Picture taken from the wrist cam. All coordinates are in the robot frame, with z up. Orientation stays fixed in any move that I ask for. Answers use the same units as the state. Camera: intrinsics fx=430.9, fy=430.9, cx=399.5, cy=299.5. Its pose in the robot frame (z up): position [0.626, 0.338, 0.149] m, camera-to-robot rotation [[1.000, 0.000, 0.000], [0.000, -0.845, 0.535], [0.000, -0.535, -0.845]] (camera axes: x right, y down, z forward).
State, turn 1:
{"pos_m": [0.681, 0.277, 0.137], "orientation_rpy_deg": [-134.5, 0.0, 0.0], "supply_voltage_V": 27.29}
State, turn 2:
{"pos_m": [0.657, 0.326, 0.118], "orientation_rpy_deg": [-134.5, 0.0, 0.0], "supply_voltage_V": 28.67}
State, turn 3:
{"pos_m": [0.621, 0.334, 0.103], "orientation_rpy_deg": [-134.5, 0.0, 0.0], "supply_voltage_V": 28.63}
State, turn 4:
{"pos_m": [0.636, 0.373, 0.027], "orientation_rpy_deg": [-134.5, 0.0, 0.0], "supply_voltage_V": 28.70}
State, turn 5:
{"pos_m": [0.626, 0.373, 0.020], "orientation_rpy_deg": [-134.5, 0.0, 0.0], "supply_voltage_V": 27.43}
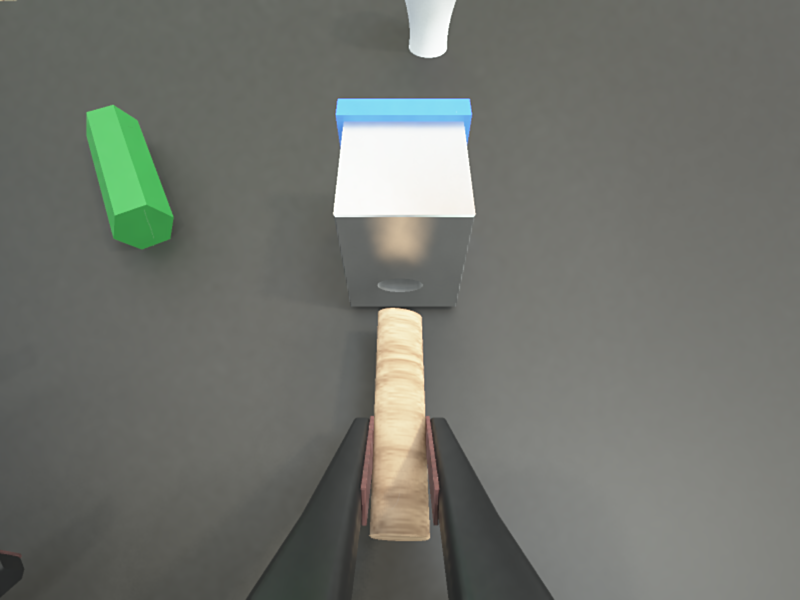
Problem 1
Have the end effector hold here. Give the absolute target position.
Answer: [0.626, 0.373, 0.020]
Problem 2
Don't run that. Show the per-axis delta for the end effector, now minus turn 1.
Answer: [-0.055, 0.096, -0.117]
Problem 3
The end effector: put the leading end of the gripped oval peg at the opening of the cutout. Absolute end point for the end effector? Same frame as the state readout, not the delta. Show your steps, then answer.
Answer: Now at [0.626, 0.373, 0.020]
Move by [0.000, 0.012, 0.000]
x: 0.626 + 0.000 = 0.626
y: 0.373 + 0.012 = 0.385
z: 0.020 + 0.000 = 0.020
So: [0.626, 0.385, 0.020]
